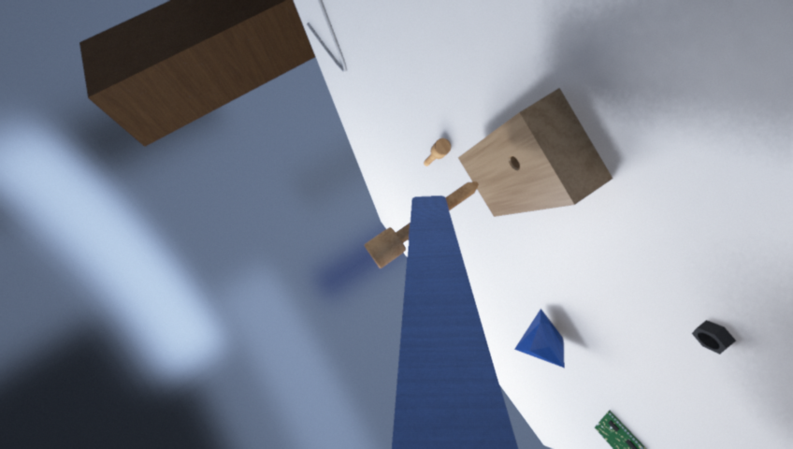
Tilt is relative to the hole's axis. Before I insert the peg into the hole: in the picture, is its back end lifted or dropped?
Dropped

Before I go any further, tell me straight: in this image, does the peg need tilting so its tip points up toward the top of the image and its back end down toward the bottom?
No

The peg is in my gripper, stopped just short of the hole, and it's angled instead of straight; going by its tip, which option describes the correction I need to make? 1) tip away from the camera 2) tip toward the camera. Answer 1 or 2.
1

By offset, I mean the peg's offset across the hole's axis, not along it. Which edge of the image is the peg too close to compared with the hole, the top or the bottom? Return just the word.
top
